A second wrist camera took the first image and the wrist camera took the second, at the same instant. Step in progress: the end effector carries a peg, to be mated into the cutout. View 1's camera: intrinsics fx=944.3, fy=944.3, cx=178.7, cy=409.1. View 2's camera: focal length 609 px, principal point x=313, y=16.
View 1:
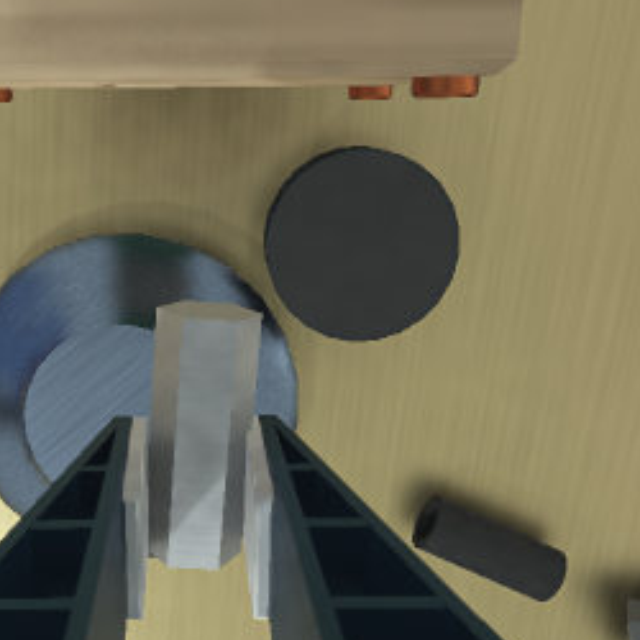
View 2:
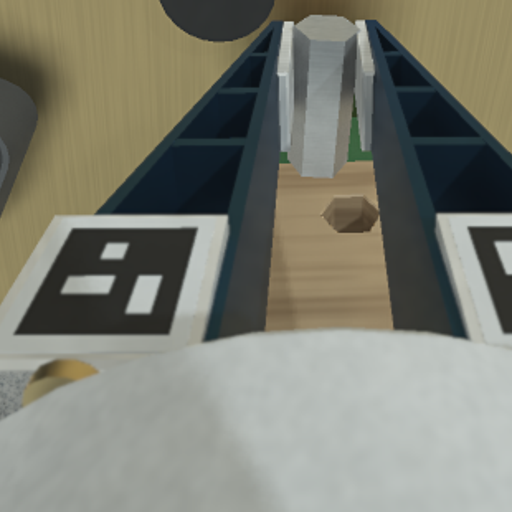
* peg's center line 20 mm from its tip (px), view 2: x=322, y=87
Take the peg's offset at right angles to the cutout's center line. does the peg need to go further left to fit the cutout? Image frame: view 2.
no
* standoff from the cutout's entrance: 28.8 mm
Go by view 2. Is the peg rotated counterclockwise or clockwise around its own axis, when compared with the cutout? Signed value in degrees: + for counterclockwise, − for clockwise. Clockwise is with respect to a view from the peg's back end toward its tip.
-2
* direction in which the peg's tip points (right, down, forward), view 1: [0.06, -0.96, -0.29]
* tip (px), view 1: x=209, y=310
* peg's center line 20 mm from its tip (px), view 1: x=199, y=451
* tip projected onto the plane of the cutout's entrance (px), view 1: x=209, y=82
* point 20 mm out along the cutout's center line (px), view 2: x=352, y=153
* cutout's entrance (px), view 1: x=141, y=85
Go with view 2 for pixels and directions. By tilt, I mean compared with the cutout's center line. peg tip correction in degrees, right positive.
4
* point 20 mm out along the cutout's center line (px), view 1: x=143, y=230
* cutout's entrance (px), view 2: x=351, y=212
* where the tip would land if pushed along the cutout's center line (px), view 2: x=317, y=252
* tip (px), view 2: x=317, y=160
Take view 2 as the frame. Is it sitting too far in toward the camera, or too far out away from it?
Too far in toward the camera
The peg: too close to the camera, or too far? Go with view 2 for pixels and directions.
Too close
